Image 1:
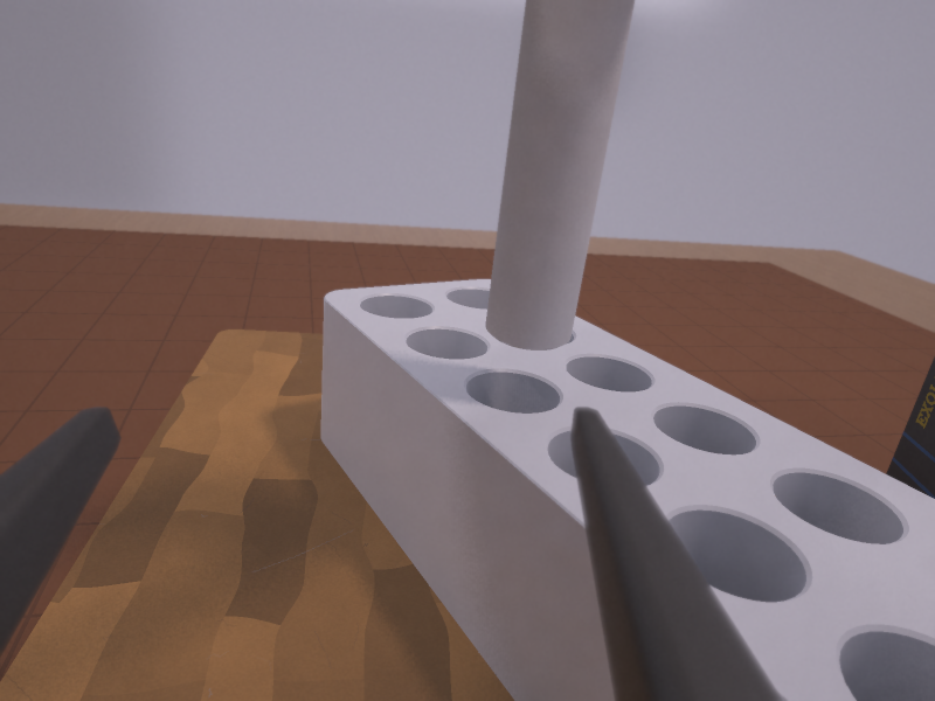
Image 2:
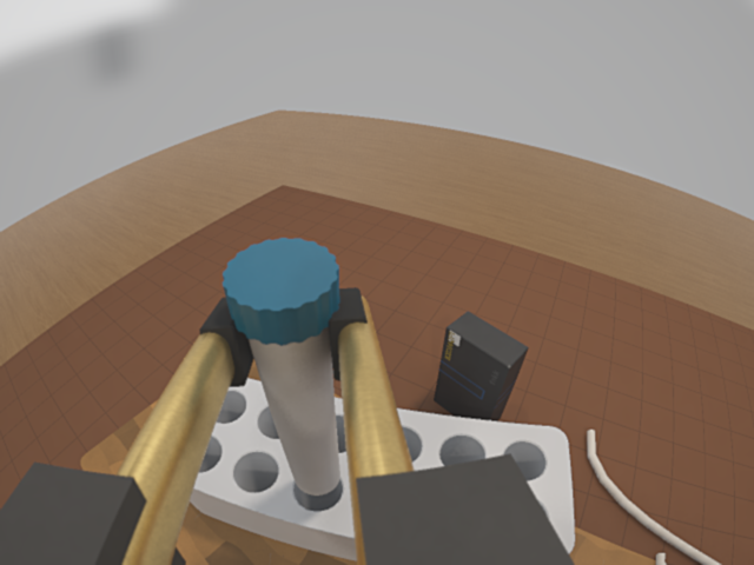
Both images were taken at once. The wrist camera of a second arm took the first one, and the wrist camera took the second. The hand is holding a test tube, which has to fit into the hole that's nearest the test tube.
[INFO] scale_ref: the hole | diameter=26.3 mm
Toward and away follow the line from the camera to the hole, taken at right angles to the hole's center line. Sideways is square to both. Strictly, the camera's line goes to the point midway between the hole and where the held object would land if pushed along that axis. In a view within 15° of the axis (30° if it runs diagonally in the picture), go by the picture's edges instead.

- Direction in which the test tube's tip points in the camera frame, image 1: [-0.10, 0.89, 0.44]

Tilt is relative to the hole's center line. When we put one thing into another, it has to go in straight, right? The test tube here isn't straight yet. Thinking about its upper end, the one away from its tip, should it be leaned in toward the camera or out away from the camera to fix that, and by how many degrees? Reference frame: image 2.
Out away from the camera, 4 degrees.
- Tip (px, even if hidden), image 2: [317, 474]
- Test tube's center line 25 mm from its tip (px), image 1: [541, 242]
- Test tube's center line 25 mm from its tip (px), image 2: [312, 453]
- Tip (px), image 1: [527, 333]
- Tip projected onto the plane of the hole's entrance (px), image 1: [518, 391]
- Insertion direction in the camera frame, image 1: [-0.11, 0.92, 0.38]
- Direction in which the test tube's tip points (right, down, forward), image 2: [-0.05, 0.77, 0.63]
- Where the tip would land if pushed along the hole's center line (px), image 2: [321, 488]
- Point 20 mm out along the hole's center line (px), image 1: [523, 322]
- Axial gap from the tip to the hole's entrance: 17 mm

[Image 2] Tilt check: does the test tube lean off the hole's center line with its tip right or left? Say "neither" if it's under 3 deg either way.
neither
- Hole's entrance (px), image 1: [513, 389]
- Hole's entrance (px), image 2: [317, 488]

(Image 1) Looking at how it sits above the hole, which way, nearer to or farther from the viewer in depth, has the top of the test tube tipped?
Toward the viewer

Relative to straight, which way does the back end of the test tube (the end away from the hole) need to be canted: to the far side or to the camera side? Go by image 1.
Far side
